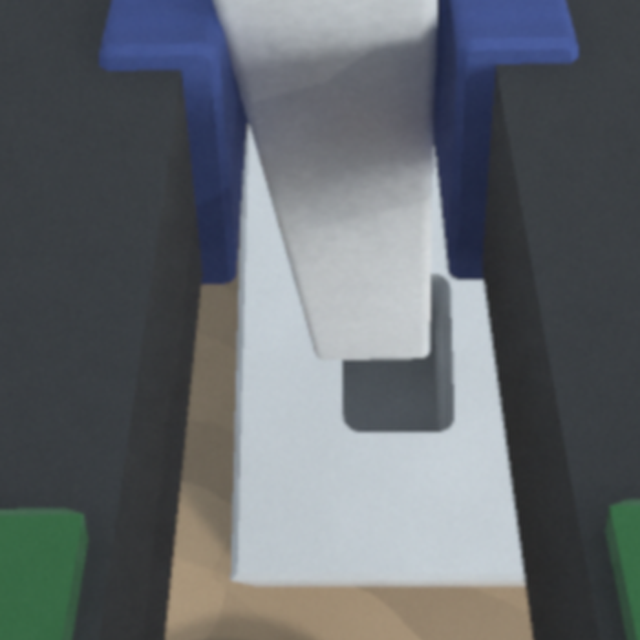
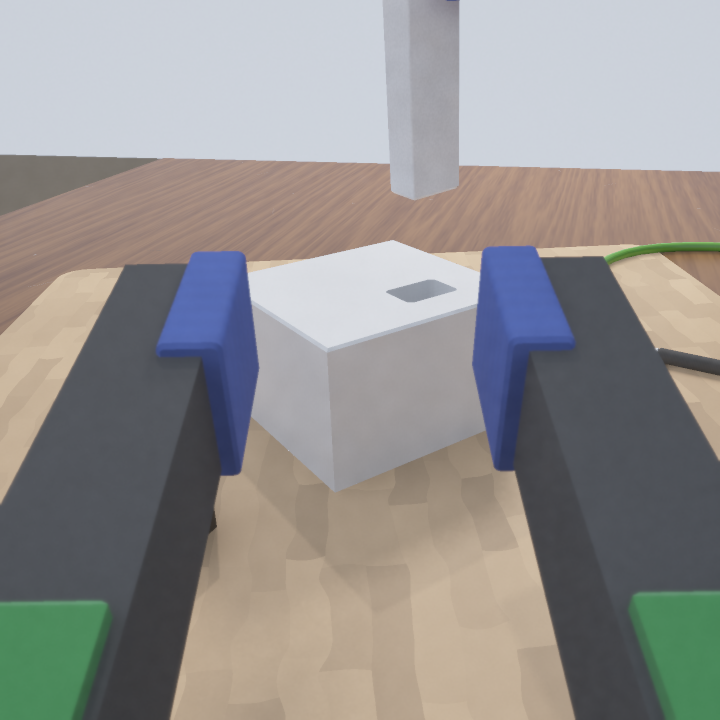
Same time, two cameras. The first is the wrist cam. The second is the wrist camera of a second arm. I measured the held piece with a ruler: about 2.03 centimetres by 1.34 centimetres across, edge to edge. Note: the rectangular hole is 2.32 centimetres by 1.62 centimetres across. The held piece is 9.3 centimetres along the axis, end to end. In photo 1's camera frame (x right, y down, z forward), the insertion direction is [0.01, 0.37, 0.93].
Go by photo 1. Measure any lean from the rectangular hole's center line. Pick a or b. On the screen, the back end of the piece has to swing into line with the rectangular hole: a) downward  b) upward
a
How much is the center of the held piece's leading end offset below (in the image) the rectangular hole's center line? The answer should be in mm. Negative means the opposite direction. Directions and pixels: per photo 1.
-2.1
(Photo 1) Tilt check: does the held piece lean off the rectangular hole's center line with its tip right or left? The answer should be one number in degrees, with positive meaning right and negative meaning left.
3
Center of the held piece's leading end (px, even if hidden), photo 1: [370, 277]
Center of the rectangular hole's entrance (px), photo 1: [397, 351]
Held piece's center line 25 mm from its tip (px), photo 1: [362, 205]
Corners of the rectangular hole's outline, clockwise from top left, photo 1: [342, 273], [450, 273], [455, 432], [342, 432]
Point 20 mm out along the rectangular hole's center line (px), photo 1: [403, 324]
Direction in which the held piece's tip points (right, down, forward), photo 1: [0.06, 0.44, 0.90]
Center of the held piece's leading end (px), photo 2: [425, 190]
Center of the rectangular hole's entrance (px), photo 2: [421, 290]
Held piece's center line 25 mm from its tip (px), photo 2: [423, 116]
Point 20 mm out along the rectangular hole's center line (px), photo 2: [421, 238]
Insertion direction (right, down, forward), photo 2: [0.03, 0.91, 0.42]
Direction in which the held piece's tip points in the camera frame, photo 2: [0.06, 0.87, 0.50]
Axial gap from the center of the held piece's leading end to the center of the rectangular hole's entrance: 38.3 mm
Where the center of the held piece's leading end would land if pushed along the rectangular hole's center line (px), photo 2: [424, 295]
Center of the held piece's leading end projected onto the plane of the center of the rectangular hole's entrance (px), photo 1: [365, 336]
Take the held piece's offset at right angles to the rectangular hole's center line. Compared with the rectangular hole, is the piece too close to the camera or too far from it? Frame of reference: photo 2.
Too close
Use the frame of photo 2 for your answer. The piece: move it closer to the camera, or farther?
Farther
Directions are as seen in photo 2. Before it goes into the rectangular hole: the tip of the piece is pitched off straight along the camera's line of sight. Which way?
Away from the lens
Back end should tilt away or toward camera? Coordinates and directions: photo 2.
away
